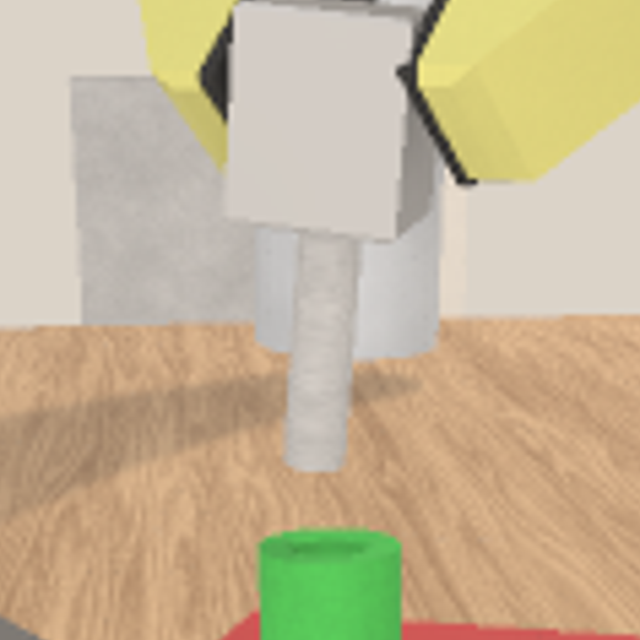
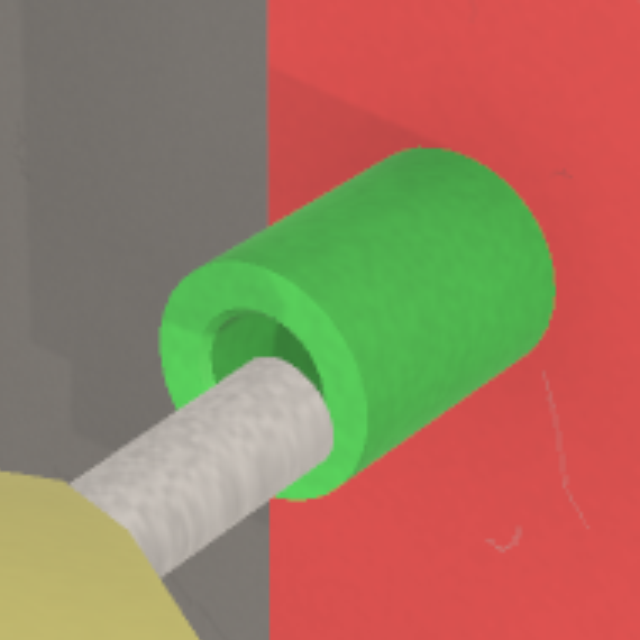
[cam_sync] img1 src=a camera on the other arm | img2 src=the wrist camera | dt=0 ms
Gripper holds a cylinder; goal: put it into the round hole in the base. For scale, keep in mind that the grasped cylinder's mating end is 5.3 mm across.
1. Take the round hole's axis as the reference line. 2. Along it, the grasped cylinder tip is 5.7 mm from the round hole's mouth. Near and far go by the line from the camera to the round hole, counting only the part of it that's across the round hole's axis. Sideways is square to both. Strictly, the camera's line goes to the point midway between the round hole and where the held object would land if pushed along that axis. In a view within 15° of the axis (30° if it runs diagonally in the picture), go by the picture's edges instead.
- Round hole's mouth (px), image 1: x=329, y=545
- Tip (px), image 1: x=314, y=462
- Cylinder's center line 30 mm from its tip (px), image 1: x=339, y=102
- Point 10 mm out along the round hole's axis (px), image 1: x=327, y=426
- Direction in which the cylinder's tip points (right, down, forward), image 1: [-0.09, 0.92, 0.38]
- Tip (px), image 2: x=286, y=410
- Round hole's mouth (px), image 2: x=260, y=381
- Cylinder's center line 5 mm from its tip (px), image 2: x=211, y=463
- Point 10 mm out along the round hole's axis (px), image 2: x=128, y=466
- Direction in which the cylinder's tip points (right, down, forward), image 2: [0.74, -0.34, 0.57]
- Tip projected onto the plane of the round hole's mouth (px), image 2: x=360, y=362
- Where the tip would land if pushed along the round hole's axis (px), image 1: x=315, y=527
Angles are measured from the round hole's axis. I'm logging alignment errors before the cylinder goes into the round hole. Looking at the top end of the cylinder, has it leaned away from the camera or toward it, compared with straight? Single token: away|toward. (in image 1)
toward
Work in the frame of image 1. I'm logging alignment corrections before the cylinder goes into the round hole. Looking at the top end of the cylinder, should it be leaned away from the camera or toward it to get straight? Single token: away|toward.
away
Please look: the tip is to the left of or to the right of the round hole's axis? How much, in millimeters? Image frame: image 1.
Left, 1 mm
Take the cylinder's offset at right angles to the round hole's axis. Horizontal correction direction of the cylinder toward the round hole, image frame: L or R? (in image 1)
R
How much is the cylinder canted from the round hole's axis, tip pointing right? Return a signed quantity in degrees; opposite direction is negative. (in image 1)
-5
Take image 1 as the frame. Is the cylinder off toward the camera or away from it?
away
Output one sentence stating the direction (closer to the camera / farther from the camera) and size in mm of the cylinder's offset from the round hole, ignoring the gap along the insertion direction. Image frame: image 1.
The cylinder is 6 mm farther from the camera.
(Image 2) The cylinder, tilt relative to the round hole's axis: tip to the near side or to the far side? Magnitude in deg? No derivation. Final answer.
Near side, 8°
